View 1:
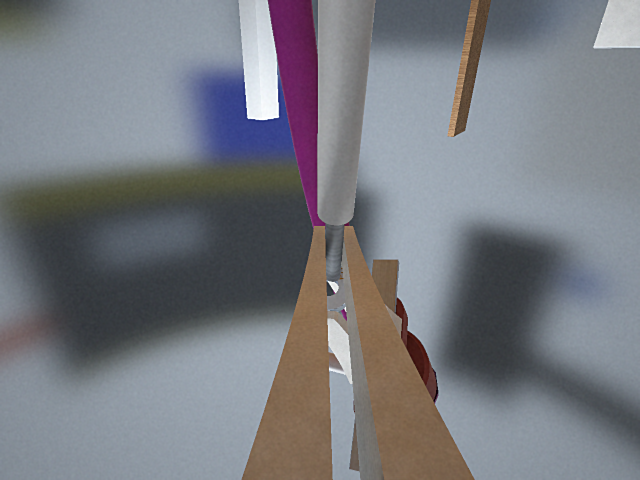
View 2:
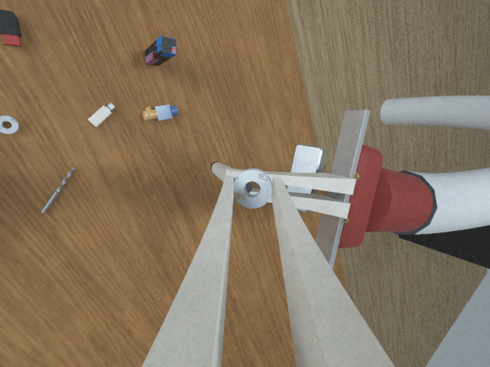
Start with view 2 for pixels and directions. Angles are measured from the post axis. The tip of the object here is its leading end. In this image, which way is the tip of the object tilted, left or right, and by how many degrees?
Right, 21 degrees
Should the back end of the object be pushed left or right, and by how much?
Right, 21°
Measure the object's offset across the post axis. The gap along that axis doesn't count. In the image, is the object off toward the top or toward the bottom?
Top
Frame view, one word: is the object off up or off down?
up
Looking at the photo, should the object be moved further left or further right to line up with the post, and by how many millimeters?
Further left, 2.5 mm
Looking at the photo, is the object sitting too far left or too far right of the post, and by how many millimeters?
Too far right, 2.5 mm
